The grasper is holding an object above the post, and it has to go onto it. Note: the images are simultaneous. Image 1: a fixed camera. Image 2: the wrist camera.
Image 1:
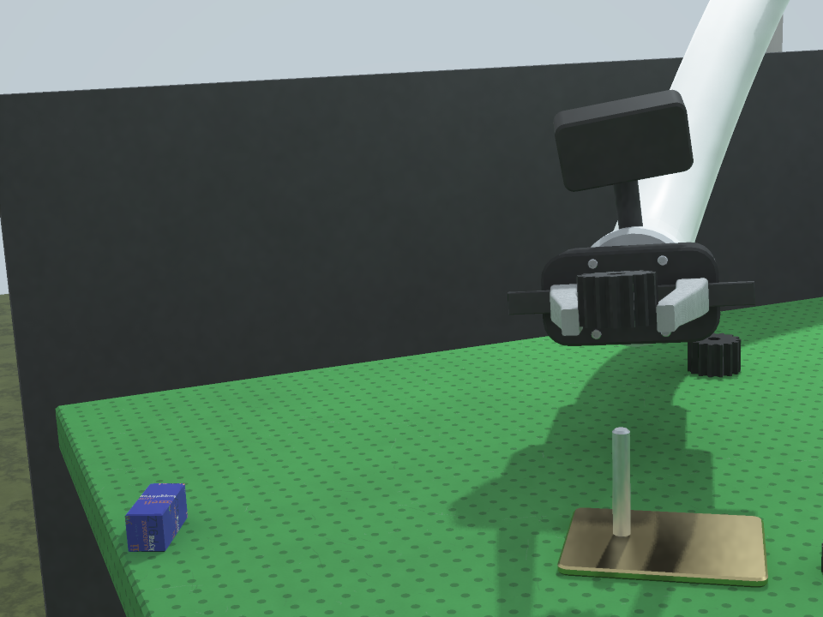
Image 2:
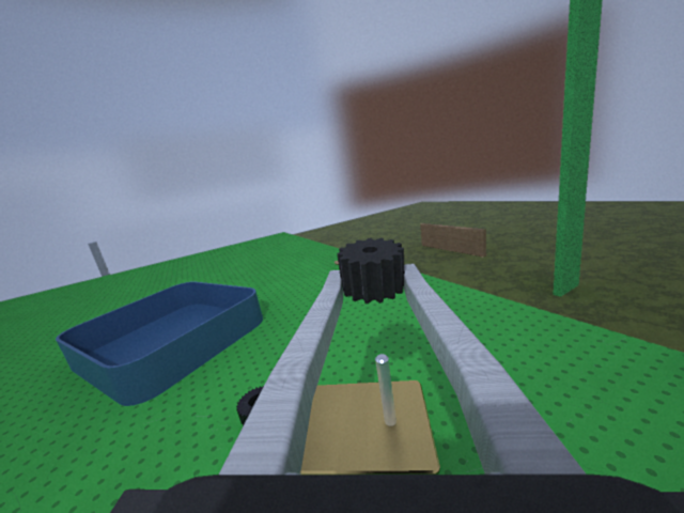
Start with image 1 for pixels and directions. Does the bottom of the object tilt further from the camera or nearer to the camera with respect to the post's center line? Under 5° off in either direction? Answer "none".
Nearer
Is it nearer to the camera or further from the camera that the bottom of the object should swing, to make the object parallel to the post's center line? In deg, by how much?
Further, 7°
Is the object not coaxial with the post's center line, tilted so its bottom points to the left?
No
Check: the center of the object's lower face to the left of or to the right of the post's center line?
Left
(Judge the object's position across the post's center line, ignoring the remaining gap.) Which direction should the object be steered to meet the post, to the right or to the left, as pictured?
It should be steered to the right.
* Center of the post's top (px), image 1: (621, 429)
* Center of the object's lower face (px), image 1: (618, 324)
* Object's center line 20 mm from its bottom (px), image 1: (616, 276)
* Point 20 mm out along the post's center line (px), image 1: (620, 383)
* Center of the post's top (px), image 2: (381, 357)
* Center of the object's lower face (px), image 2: (373, 286)
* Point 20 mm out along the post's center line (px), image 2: (377, 326)
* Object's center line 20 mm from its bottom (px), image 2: (370, 251)
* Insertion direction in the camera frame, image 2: [0.16, 0.95, 0.28]
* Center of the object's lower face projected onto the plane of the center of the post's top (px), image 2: (383, 358)
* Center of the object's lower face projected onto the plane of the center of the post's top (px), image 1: (619, 428)
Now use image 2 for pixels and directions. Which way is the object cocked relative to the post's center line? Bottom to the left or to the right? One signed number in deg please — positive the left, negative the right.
2
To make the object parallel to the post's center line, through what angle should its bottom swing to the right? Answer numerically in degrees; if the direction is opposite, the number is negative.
2
